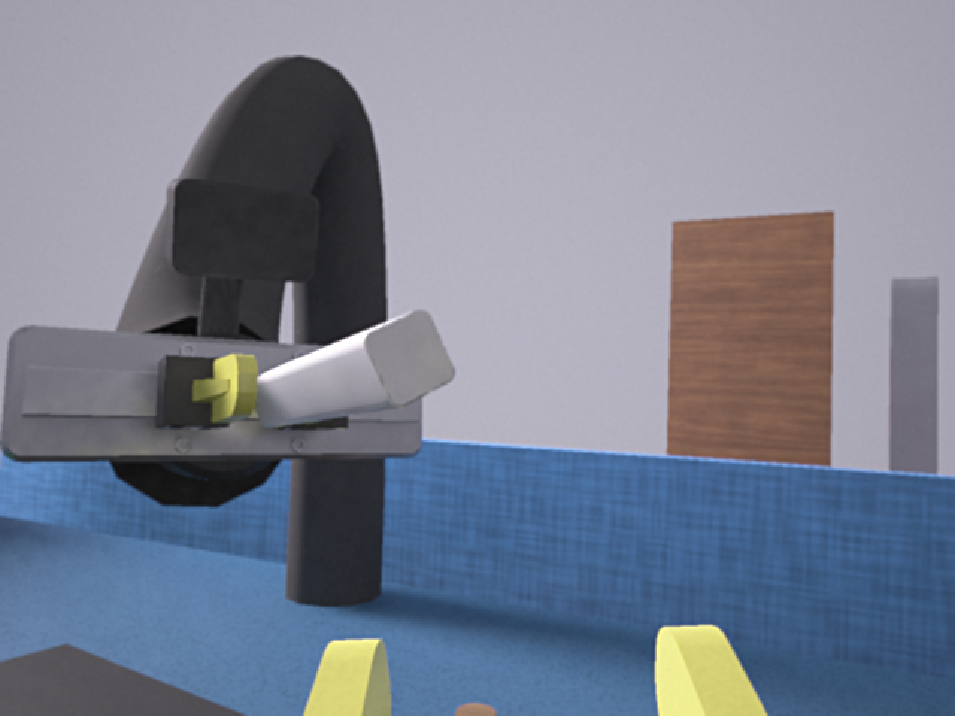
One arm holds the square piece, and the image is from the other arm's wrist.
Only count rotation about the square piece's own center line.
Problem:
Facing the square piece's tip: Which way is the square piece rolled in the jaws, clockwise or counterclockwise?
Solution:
Counterclockwise
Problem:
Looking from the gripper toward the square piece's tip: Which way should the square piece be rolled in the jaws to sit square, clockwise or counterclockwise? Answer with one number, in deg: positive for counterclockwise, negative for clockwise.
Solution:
27
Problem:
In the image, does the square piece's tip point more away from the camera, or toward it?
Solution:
Toward
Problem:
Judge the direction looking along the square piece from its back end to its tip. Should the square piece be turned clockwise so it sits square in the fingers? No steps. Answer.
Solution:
No
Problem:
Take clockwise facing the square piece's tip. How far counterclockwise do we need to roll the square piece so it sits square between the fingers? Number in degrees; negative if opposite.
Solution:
-27
